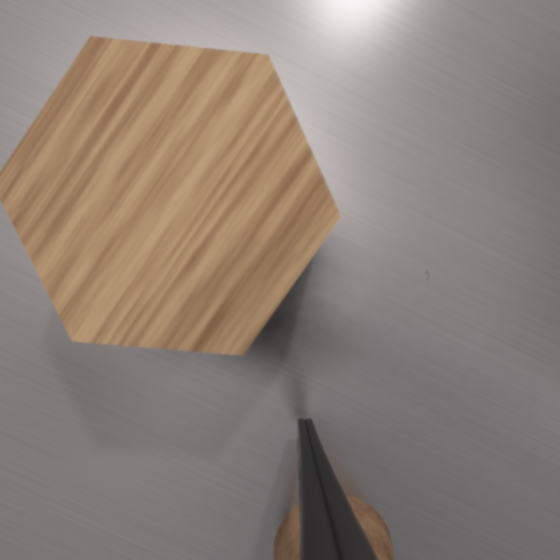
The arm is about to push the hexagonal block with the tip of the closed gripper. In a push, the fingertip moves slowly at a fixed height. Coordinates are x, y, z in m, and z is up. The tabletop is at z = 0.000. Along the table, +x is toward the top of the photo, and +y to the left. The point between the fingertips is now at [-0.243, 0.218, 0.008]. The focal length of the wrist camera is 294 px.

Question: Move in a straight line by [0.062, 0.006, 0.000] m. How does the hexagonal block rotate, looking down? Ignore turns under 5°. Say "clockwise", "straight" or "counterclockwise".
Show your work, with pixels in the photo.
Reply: The push goes from [304, 431] to [285, 239].
In the photo, it goes mostly up.
The center of mass is at [189, 213]. Projected to the push's height, it's at [197, 217].
The push's line passes right of the center of mass.
Pushing up, right of the center of mass, turns it counterclockwise.
Answer: counterclockwise
